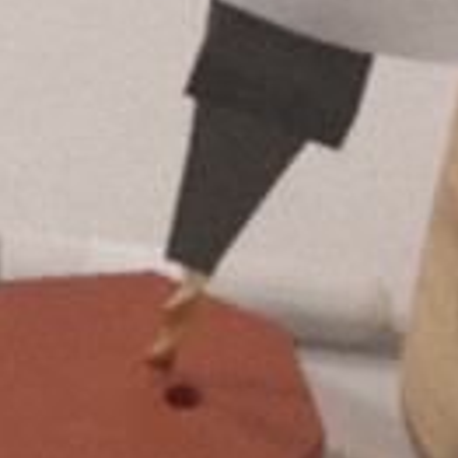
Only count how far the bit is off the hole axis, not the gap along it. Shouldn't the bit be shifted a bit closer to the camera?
Yes

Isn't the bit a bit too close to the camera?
No

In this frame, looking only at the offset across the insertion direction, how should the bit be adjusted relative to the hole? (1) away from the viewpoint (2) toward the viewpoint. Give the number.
2

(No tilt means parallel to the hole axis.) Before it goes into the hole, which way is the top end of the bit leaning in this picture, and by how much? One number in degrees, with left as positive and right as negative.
-12.8°

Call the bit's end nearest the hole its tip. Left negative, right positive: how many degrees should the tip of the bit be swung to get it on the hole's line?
12.8°

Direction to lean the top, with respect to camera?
Away from the camera.

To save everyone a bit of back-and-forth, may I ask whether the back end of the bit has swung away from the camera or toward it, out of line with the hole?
Toward

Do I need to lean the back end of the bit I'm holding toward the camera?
No.

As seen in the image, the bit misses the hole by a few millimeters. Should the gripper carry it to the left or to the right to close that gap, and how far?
To the right, 4 mm

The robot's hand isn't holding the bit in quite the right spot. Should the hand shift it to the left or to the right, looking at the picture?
It should shift it to the right.
